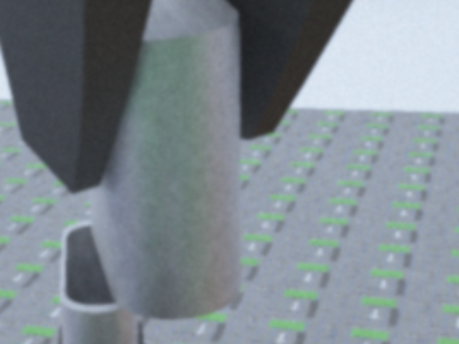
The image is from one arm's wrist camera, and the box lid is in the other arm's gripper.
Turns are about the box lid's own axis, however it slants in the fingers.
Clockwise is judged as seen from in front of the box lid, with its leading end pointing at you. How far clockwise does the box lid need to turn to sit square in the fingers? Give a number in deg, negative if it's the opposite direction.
22
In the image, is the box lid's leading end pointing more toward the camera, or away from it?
Away
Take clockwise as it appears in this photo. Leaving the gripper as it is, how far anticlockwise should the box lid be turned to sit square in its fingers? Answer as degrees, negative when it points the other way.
22
